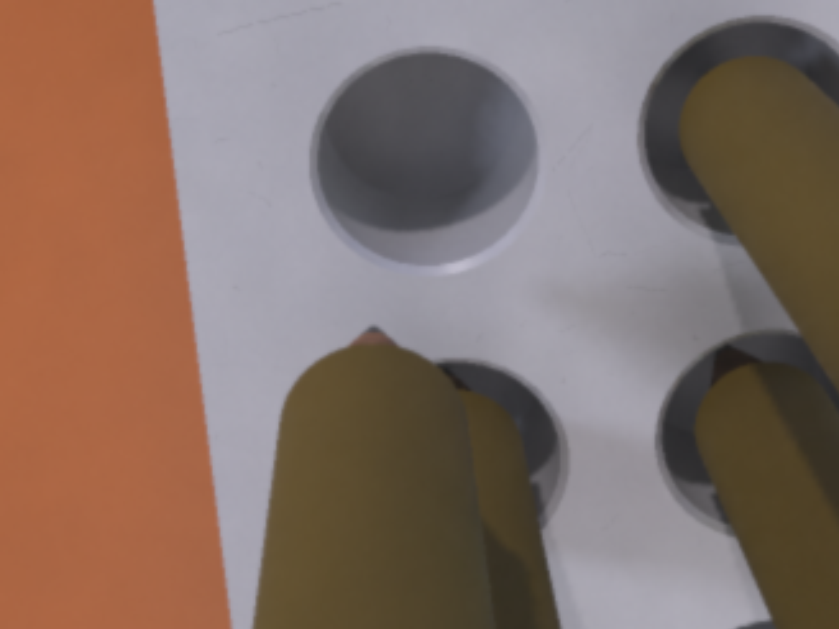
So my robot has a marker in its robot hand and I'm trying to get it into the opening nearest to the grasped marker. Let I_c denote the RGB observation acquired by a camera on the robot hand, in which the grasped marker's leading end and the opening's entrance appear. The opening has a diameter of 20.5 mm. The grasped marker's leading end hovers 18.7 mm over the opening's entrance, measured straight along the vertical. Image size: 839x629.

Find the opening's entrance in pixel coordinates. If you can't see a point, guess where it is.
[428, 163]
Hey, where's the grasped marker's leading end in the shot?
[373, 333]
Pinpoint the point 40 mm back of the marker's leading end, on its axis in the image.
[373, 572]
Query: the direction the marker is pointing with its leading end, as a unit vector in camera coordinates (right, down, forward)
[0.00, -0.22, 0.98]
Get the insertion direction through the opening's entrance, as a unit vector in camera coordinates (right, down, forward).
[-0.01, -0.24, 0.97]
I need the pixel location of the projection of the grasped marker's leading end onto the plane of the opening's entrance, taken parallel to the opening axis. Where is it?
[372, 258]
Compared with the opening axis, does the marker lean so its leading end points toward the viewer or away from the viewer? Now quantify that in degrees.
away, 1 degree
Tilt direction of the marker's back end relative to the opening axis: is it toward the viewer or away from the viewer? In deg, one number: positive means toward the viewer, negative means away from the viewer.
1
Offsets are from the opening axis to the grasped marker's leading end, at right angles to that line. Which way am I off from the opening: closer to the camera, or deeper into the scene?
Deeper into the scene.
